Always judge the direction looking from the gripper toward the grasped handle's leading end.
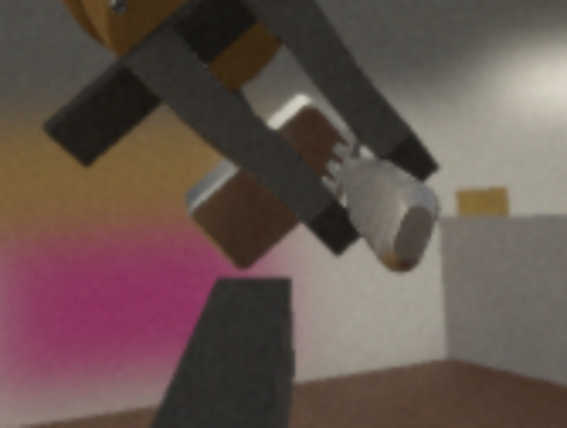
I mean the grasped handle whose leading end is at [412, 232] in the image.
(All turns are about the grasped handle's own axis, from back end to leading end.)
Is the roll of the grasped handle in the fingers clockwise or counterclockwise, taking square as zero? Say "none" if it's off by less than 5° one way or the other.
Clockwise
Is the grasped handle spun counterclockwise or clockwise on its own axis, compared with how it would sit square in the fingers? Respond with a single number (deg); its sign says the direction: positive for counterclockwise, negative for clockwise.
-29
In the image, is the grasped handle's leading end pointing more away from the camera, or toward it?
Toward
